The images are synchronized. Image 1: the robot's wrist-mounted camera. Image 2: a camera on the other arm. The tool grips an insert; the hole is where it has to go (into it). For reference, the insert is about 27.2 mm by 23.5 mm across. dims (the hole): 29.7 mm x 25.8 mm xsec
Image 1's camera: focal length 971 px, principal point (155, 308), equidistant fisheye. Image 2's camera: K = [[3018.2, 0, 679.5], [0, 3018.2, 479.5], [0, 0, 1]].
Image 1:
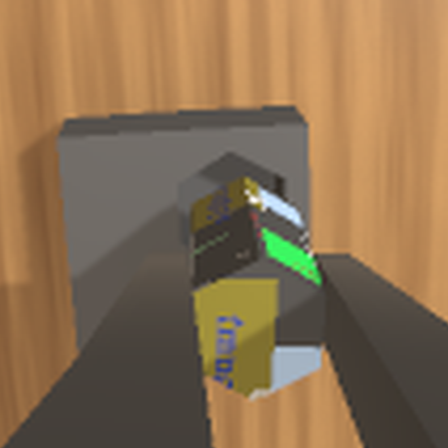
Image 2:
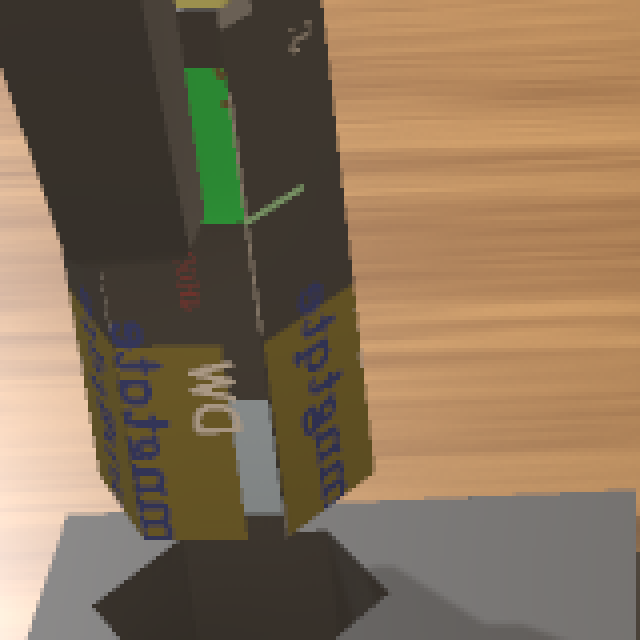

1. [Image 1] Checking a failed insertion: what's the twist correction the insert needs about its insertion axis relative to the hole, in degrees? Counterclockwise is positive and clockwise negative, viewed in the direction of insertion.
4°
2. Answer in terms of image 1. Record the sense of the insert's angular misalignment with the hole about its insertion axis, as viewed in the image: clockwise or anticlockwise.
clockwise
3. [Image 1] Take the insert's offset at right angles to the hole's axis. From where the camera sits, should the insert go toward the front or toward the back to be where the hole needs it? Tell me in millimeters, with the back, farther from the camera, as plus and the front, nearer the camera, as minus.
-1 mm
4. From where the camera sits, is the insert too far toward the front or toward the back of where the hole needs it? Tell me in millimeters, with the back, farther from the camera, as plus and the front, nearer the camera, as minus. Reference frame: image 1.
+1 mm
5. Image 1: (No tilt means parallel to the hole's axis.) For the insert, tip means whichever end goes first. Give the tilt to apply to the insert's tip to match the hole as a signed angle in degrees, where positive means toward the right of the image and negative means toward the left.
-2°
